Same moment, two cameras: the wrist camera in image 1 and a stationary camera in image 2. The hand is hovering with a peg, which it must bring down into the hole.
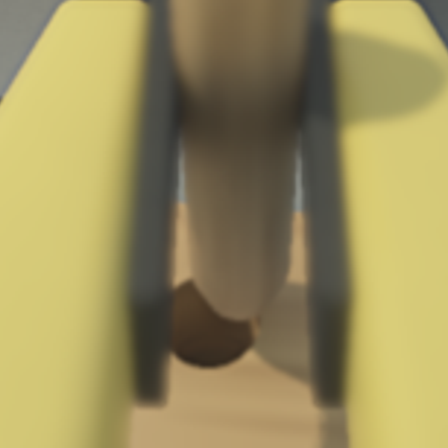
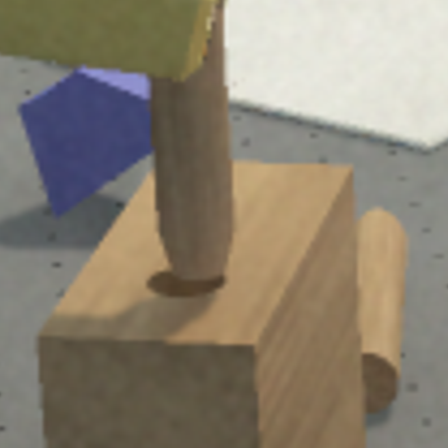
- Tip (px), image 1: [240, 287]
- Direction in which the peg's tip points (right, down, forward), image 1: [0.00, 0.61, 0.79]
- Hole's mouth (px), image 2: [186, 281]

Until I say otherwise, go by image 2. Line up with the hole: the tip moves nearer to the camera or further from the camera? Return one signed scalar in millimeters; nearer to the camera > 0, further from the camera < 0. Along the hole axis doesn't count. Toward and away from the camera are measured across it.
-2.5
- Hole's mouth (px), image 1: [208, 320]
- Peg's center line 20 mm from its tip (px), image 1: [240, 142]

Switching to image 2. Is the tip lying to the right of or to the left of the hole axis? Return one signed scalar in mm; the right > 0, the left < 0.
1.2
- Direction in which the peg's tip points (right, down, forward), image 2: [0.04, 0.94, 0.33]
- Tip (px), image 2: [199, 269]

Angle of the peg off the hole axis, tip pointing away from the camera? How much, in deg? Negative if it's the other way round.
0
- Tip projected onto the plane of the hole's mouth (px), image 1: [240, 300]
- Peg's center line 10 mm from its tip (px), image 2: [192, 166]
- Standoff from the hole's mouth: 2.1 mm
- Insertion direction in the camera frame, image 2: [0.04, 0.94, 0.33]
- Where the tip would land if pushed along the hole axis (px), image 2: [200, 291]
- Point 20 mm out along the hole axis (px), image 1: [203, 182]

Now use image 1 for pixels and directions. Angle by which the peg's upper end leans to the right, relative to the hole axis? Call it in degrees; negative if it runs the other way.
0
